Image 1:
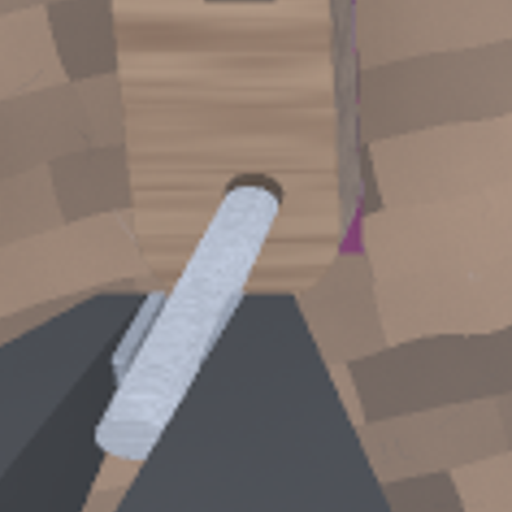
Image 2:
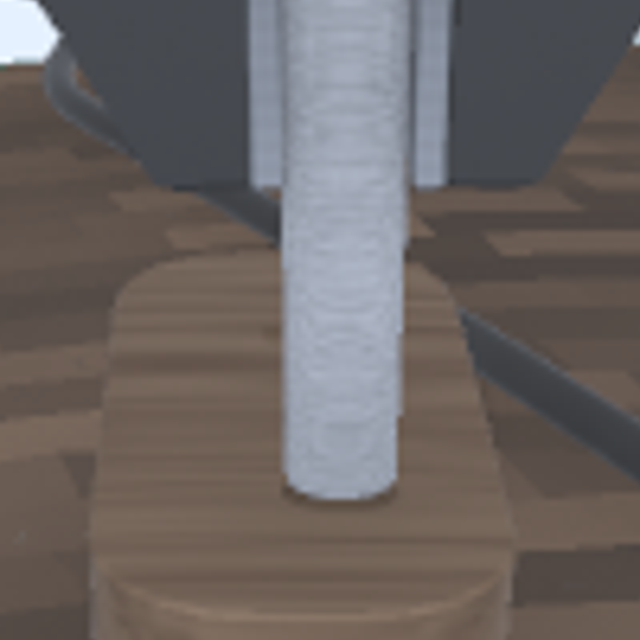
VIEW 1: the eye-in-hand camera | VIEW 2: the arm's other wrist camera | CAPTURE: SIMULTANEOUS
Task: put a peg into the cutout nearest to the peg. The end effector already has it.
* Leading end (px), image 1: (251, 203)
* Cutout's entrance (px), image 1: (253, 194)
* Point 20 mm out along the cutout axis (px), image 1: (220, 237)
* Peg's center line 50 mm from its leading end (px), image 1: (140, 423)
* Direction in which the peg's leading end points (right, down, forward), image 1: [0.01, -0.43, 0.90]
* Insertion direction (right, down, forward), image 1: [-0.02, -0.26, 0.97]
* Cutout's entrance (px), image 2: (339, 491)
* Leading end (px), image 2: (341, 477)
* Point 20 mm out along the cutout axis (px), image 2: (347, 244)
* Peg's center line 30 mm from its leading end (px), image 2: (344, 120)
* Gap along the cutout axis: 1.8 mm
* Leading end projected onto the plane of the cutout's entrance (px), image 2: (340, 497)
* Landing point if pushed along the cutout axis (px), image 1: (254, 200)
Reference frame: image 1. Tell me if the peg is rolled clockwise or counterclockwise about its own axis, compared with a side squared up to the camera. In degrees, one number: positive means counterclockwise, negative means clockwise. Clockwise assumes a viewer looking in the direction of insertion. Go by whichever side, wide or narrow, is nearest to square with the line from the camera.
29.2
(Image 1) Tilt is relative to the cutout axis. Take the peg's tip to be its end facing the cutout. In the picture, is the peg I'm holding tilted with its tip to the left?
No
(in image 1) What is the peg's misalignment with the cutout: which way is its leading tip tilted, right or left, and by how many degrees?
Right, 1.6 degrees
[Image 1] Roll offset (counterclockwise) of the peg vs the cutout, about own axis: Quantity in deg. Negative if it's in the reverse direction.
0.0
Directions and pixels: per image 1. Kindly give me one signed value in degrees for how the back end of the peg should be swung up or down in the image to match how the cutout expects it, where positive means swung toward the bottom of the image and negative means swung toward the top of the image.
-10.6°
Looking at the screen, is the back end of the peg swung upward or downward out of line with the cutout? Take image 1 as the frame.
downward
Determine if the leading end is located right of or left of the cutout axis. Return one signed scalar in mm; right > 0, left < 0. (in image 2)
0.1
